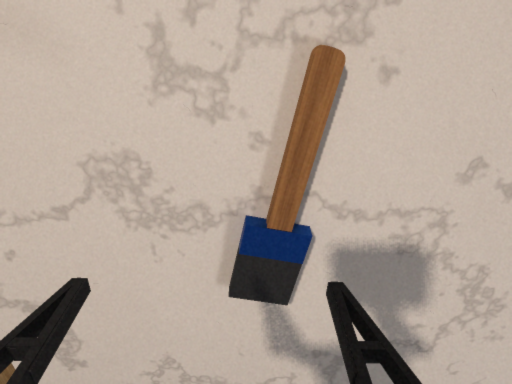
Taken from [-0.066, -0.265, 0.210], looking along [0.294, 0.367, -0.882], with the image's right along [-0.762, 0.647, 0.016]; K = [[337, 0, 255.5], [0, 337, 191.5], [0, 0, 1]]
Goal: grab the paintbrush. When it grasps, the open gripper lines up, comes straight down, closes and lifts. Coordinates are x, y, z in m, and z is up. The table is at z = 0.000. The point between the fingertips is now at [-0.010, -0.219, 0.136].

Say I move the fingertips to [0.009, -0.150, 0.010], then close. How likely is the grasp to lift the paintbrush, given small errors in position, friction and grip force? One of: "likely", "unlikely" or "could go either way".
could go either way

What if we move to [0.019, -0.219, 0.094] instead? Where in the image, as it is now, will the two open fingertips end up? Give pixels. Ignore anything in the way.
[88, 247] and [250, 250]

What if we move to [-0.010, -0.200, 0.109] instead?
[161, 261] and [341, 265]

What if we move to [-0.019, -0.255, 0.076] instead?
[93, 116] and [264, 121]

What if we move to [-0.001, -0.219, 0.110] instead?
[104, 246] and [292, 249]
